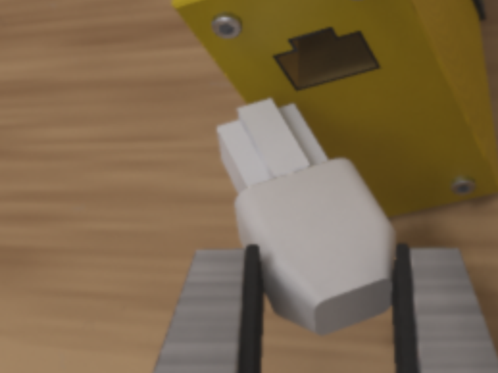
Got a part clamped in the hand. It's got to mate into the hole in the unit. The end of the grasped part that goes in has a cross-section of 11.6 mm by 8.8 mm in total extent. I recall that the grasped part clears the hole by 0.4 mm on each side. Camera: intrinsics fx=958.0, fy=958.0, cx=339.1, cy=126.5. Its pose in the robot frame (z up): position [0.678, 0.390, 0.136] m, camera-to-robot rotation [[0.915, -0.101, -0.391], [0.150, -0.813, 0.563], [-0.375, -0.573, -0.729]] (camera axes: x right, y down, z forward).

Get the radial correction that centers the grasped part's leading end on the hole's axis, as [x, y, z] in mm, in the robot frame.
[12.3, 2.2, 3.7]
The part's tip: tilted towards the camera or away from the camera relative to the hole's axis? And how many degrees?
11 degrees away
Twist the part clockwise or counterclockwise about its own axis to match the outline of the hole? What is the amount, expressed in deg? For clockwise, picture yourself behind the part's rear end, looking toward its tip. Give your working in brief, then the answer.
Across its tip, its midline runs from (218,142) to (294,119)
Matched to the hole, that would run from (223,152) to (290,109)
So it's rolled about 22° clockwise
Answer: 22 degrees counterclockwise
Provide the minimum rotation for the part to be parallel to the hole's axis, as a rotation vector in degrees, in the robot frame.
[0, 0, -25]
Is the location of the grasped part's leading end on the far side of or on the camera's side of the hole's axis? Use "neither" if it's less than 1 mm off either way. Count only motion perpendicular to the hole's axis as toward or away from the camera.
far side
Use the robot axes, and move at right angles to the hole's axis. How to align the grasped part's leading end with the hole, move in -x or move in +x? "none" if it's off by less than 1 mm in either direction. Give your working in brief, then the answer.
Move right ≈ 9.7 mm, along [0.89, 0.16, -0.43]
Move away from the camera ≈ -8.7 mm, along [-0.42, -0.07, -0.90]
x: 9.7 × 0.89 + -8.7 × -0.42 = 12.3 mm
Answer: +x
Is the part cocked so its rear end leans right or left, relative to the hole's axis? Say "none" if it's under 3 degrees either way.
right
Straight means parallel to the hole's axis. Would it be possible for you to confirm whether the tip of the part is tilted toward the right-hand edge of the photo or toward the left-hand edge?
It is tilted toward the left-hand edge.
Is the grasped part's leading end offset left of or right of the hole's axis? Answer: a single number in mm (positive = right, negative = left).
-9.7
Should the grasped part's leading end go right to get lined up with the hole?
yes
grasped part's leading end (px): (257,131)
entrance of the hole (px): (327,61)
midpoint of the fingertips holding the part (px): (327,268)
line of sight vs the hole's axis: 48 degrees
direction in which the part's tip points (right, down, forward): [-0.40, -0.61, 0.69]
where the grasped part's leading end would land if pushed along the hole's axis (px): (258,99)
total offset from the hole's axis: 13.1 mm
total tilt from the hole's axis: 25 degrees
